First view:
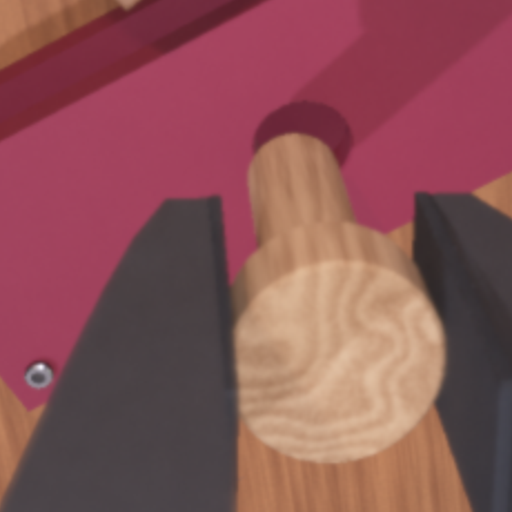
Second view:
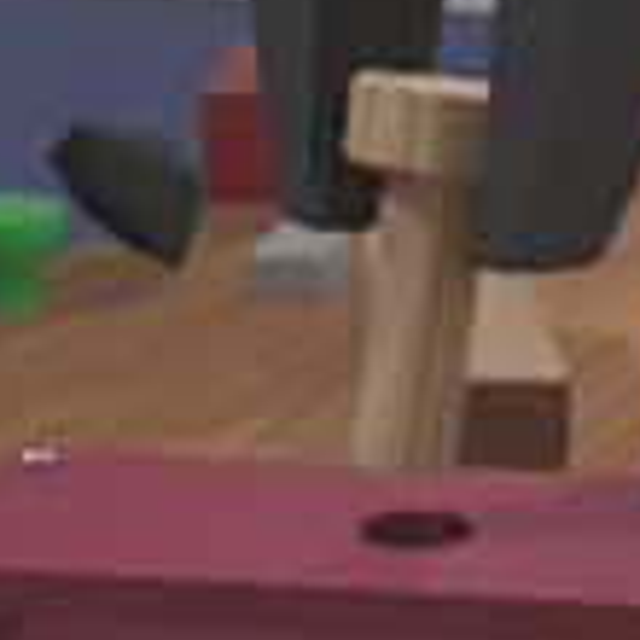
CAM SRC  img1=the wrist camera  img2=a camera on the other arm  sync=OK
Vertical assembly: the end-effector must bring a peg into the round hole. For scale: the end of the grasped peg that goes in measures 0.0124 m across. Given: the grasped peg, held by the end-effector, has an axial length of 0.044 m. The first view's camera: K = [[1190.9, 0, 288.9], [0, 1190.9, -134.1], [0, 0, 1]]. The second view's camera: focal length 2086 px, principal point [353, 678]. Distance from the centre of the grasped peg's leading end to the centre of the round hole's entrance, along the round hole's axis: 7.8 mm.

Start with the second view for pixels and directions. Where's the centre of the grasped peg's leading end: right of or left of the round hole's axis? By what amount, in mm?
1 mm left

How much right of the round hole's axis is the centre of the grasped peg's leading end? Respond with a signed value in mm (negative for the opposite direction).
-1

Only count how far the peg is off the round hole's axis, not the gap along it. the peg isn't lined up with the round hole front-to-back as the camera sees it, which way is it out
back, away from the camera

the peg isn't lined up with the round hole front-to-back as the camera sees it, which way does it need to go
forward, toward the camera

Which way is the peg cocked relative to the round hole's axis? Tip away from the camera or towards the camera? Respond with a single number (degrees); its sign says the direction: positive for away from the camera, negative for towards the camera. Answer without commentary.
-6

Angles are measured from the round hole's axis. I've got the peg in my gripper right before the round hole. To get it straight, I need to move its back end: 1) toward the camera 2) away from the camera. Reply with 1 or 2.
1
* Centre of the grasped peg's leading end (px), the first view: [293, 177]
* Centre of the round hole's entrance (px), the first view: [303, 145]
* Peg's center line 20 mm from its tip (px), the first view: [310, 249]
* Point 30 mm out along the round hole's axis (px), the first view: [320, 285]
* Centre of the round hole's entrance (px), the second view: [415, 528]
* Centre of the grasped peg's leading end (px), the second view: [403, 463]
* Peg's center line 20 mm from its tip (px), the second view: [424, 297]
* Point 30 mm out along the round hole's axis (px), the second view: [414, 284]
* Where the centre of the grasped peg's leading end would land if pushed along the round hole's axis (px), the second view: [403, 524]
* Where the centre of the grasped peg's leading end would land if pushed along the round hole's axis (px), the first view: [290, 145]

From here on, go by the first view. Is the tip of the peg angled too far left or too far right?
Too far left

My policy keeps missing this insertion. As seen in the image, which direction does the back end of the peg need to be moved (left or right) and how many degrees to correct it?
Left, 3 degrees
